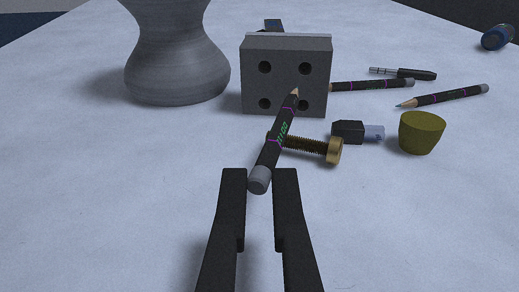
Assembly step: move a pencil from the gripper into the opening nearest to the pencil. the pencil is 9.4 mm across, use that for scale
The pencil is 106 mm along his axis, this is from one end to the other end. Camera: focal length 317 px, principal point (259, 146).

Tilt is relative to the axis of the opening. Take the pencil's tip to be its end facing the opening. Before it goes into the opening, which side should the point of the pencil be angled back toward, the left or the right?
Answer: It should be angled back toward the left.
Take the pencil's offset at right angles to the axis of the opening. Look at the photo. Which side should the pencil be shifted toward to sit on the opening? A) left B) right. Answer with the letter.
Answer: B
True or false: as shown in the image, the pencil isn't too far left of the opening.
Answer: False
